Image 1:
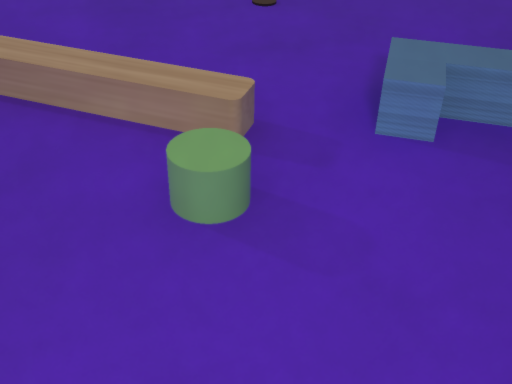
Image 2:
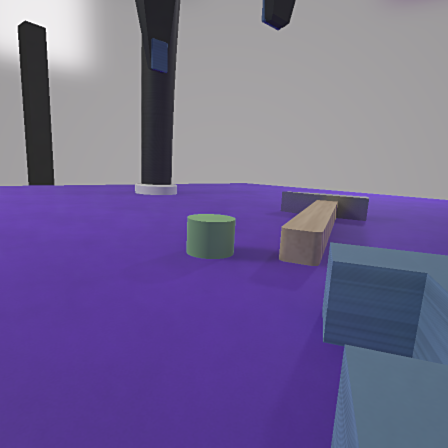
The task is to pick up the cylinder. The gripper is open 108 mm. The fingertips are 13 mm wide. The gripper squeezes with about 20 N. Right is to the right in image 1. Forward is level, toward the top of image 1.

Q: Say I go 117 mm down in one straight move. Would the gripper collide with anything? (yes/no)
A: no
